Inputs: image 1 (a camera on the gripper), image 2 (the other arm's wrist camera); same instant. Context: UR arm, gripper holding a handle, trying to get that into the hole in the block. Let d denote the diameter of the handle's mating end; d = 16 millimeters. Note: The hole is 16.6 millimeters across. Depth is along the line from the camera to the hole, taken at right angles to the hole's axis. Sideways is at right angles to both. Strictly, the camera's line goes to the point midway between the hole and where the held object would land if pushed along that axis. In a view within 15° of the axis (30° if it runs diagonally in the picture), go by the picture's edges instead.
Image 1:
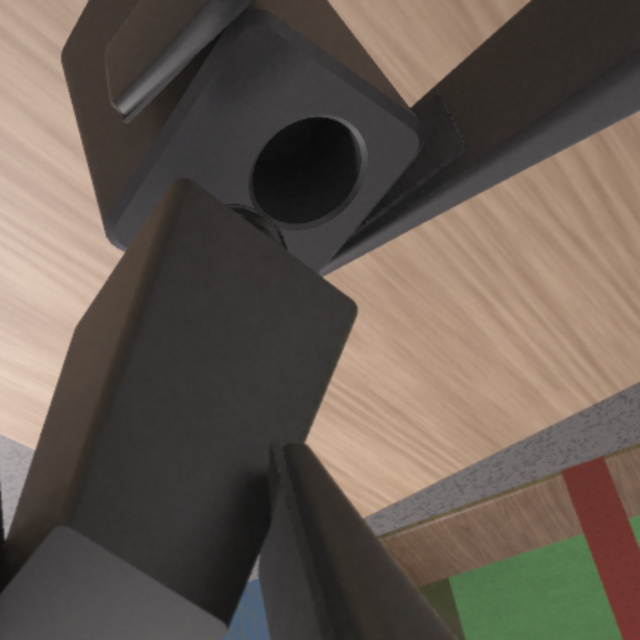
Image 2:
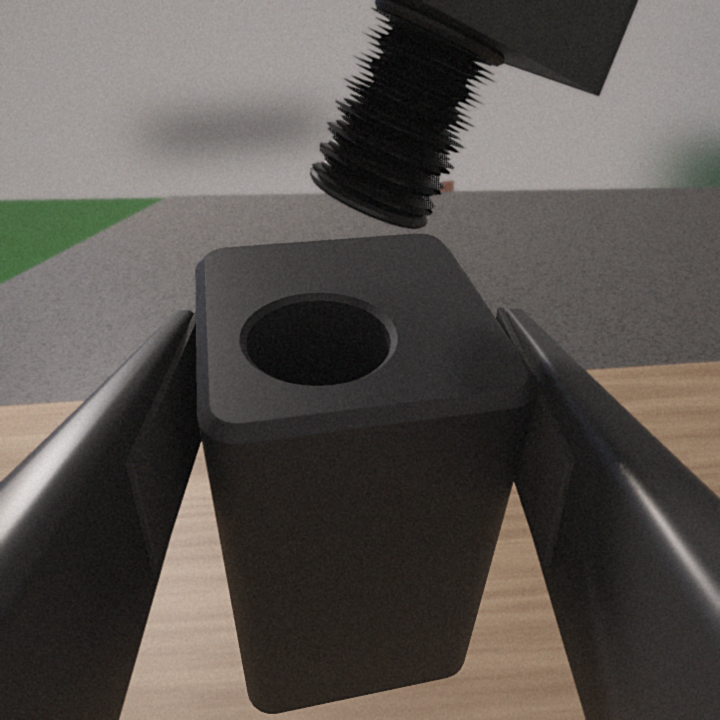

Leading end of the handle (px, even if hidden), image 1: (234, 255)
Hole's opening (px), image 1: (308, 175)
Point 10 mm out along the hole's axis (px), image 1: (328, 210)
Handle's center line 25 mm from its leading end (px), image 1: (203, 341)
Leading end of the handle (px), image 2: (367, 201)
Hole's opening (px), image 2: (318, 334)
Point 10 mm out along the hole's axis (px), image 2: (317, 257)
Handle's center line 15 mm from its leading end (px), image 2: (421, 76)
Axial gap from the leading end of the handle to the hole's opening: 10.5 mm
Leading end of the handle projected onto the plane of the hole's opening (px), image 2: (364, 276)
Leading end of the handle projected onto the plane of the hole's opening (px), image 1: (218, 217)
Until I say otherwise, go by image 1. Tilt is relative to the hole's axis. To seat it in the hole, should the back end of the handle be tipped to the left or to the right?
right
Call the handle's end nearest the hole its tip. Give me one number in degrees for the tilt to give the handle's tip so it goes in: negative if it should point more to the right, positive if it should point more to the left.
+15.9°
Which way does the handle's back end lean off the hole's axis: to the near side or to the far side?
Near side
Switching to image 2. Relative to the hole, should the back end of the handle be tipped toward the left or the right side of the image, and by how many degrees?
Toward the left side, 21.6 degrees
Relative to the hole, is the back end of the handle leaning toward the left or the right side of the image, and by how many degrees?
Toward the right side, 21.6 degrees
